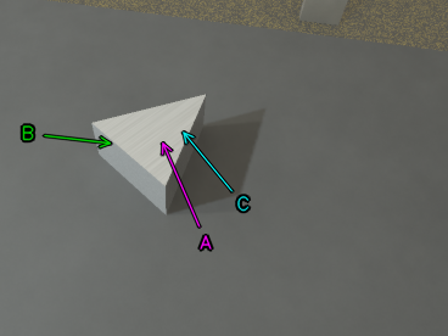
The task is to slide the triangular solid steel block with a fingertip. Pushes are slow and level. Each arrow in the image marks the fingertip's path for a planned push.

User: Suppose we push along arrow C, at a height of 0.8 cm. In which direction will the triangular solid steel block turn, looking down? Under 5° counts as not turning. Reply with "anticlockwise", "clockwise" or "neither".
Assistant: anticlockwise
